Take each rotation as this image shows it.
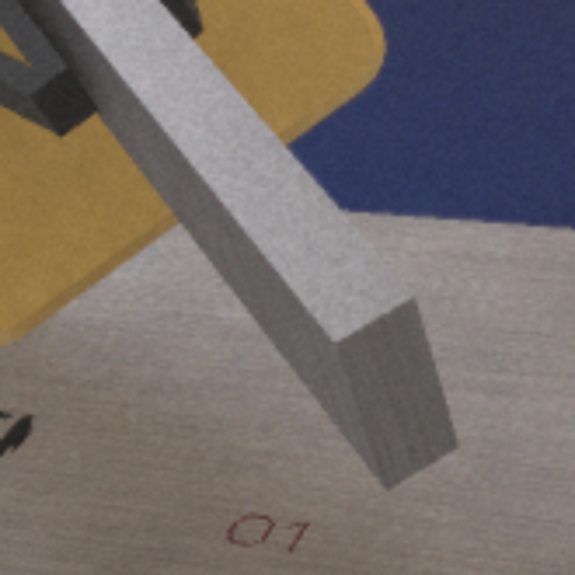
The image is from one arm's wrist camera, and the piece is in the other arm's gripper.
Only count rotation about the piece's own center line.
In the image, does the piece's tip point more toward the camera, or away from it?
toward
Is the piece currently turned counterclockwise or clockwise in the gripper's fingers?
clockwise
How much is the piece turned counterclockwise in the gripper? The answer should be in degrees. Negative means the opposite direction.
-10
